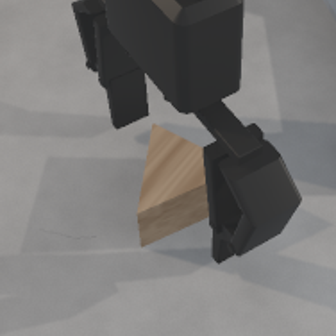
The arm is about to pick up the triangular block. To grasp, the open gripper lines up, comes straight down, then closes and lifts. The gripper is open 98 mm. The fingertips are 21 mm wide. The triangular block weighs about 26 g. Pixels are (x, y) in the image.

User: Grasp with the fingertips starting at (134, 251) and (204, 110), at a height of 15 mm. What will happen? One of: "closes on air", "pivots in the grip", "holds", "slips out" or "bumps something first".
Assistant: holds
